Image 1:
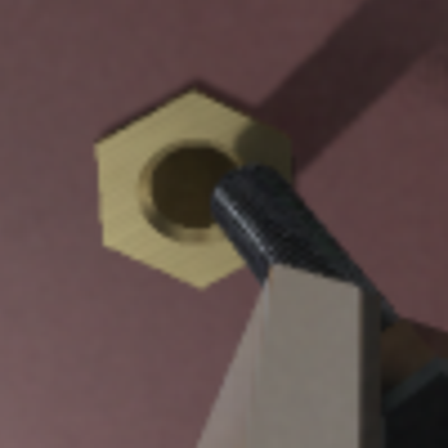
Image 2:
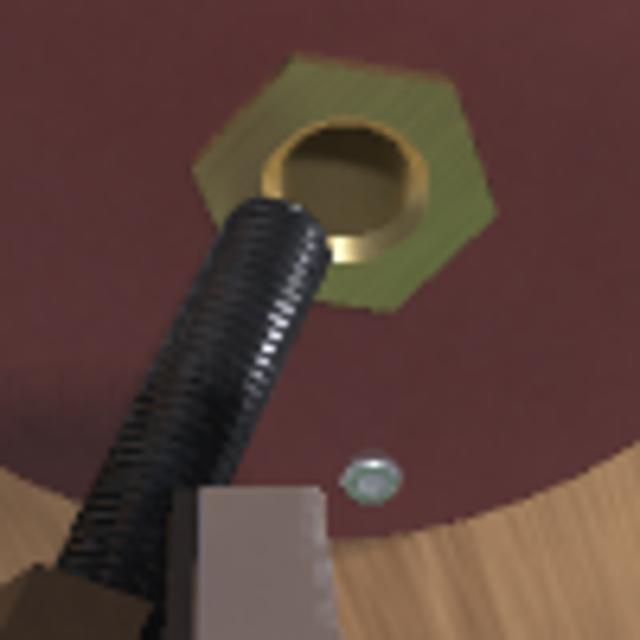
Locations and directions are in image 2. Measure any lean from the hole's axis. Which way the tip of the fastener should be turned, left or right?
It should be turned to the left.

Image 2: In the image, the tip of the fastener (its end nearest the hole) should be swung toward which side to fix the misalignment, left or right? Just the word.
left

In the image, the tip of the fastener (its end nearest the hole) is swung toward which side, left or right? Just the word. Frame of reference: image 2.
right

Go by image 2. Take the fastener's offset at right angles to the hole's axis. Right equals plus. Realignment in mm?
5 mm

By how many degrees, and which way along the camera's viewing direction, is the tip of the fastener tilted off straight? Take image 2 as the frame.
5.2° toward the camera

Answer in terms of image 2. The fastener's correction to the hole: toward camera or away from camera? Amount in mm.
Toward camera, 2 mm.

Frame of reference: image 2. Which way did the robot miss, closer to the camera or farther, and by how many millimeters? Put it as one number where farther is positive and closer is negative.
+2 mm

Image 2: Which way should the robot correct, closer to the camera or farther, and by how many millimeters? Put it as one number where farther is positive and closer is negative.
-2 mm
